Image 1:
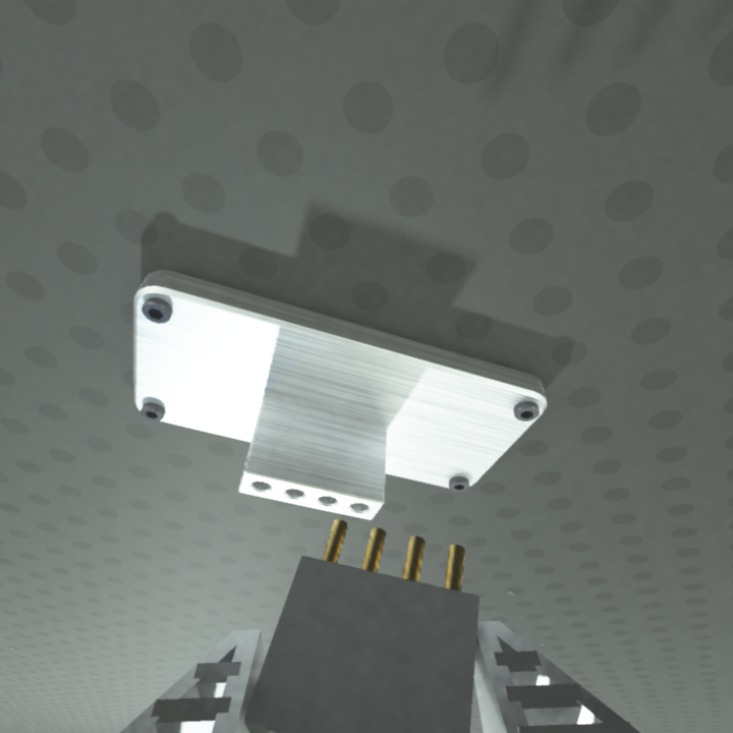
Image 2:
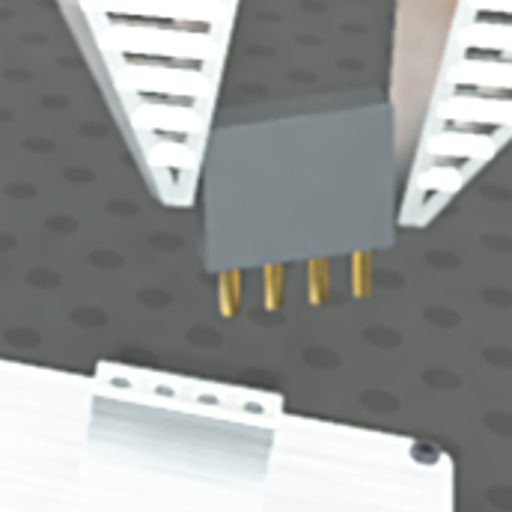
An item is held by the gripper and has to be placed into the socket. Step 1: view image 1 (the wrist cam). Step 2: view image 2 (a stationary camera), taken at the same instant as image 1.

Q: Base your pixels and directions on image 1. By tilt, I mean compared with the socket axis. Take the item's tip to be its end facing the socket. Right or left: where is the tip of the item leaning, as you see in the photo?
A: right
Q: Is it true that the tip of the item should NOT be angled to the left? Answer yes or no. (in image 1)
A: no
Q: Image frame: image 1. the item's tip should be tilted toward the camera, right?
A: yes
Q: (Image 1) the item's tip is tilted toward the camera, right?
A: no
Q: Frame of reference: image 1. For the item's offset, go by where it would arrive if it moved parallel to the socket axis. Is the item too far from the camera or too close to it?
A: Too close to the camera, by 11 mm.
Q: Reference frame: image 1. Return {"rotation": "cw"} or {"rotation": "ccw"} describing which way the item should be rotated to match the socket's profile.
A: {"rotation": "cw"}
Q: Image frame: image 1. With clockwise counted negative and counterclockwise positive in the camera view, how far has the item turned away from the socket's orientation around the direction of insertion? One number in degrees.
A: +18.8°
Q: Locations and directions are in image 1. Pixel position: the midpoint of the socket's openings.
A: (311, 497)
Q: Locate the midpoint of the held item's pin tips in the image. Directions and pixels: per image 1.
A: (398, 536)
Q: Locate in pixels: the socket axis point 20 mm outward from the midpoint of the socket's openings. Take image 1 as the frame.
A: (298, 583)
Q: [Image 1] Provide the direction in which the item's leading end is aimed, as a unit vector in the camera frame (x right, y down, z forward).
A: [0.23, -0.64, 0.74]
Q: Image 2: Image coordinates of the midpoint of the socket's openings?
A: (187, 392)
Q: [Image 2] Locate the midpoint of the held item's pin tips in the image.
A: (296, 302)
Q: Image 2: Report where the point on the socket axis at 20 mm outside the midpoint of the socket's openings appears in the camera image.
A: (202, 299)
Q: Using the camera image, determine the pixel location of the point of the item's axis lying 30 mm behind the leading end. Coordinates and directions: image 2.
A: (291, 151)
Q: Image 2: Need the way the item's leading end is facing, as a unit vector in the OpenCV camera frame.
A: [0.14, 0.88, 0.46]
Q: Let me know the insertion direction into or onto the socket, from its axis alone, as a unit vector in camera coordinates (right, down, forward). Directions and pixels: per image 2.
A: [-0.03, 0.84, 0.54]
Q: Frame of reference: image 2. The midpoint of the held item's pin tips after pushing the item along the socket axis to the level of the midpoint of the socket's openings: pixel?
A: (284, 360)
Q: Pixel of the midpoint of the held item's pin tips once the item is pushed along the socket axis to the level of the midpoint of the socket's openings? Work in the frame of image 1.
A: (399, 480)
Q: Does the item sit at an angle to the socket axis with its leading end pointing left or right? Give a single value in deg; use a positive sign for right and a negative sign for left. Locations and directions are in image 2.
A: 11.1
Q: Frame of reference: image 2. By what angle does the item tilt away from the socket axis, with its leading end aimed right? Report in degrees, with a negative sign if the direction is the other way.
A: 11.1
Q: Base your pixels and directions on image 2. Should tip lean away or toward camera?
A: away
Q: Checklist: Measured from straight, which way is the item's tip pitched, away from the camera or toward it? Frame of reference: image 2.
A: The tip is pitched 2.5° toward the camera.
